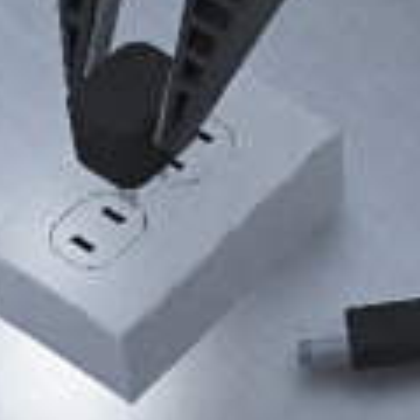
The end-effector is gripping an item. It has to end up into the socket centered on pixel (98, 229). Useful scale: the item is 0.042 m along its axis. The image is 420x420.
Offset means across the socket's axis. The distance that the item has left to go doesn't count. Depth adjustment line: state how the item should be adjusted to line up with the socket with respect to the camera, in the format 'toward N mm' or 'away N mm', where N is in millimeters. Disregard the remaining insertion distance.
toward 3.3 mm
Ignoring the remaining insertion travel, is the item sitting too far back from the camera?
Yes.
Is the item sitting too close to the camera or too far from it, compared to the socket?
Too far
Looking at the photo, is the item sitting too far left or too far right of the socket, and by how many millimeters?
Too far right, 14.0 mm
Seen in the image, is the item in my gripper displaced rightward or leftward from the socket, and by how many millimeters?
Rightward, 14.0 mm
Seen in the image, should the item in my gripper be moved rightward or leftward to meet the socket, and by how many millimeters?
Leftward, 14.0 mm
